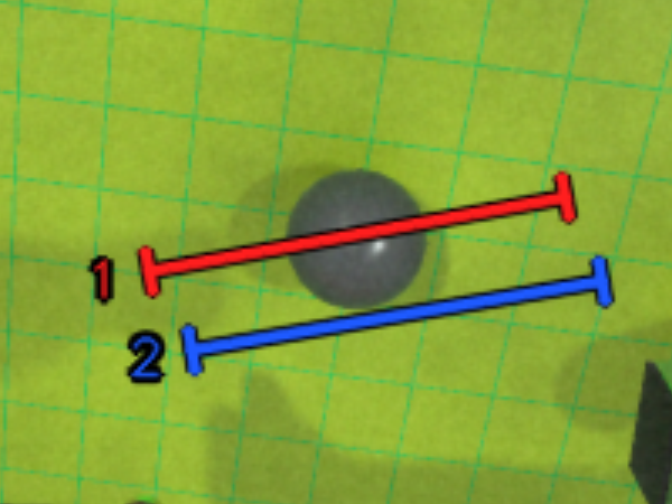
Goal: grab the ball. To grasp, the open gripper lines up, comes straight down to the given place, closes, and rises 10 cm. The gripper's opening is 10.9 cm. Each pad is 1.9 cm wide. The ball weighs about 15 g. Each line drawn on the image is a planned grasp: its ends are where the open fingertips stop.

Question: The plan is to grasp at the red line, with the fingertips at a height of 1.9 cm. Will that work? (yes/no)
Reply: yes
